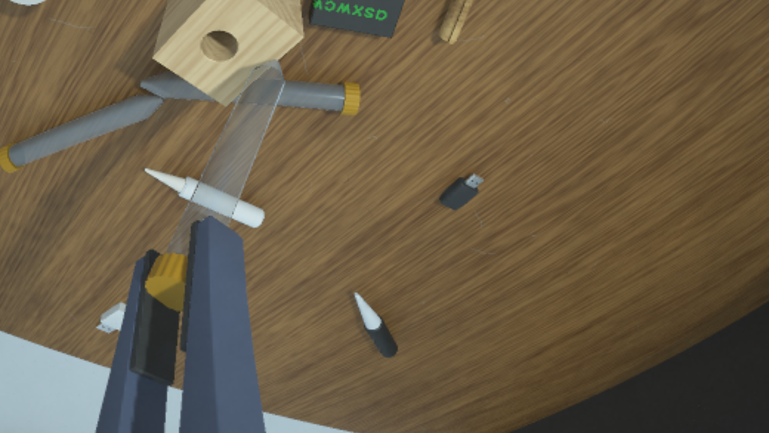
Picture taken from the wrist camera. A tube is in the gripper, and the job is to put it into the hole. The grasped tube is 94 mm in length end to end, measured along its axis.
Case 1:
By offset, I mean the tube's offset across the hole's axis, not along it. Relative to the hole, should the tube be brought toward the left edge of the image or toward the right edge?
It should be brought toward the left edge.

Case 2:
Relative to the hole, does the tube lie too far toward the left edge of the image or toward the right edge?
It lies too far toward the right edge.

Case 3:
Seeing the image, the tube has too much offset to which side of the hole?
The right

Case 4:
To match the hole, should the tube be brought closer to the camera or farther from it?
Closer

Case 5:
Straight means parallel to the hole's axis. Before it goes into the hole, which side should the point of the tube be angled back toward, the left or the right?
It should be angled back toward the left.

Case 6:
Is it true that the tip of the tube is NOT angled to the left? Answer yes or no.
yes

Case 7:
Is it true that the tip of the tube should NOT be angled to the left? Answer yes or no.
no
